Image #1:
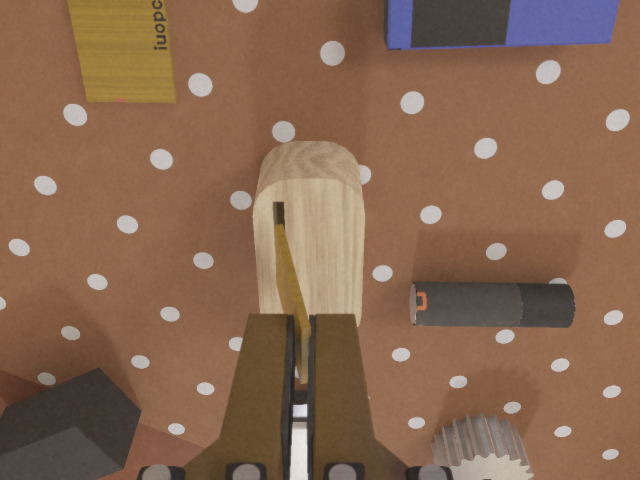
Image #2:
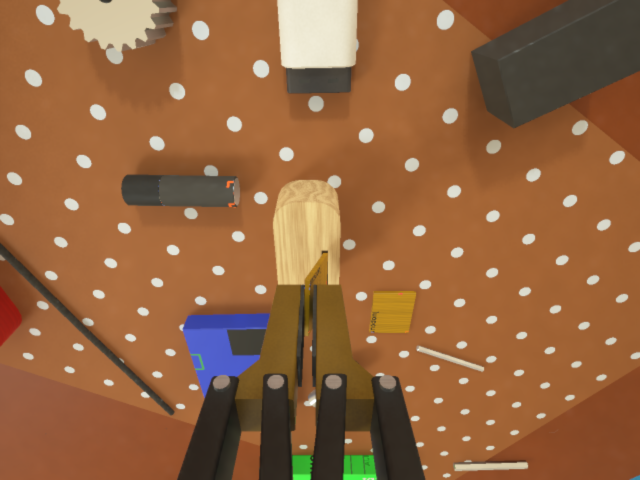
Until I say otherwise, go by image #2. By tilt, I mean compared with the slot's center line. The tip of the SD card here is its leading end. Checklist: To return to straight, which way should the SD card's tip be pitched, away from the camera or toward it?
The tip should be pitched 15.9° toward the camera.
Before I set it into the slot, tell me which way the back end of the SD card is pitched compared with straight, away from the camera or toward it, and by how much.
Toward the camera by 15.9°
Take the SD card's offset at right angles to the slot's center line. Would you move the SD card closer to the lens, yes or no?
No
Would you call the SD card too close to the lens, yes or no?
Yes
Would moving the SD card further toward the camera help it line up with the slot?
No
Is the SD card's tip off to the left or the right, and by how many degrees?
The right, 13.1°
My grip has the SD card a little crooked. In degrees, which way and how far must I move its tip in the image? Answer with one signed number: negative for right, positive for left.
13.1°
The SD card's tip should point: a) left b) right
a
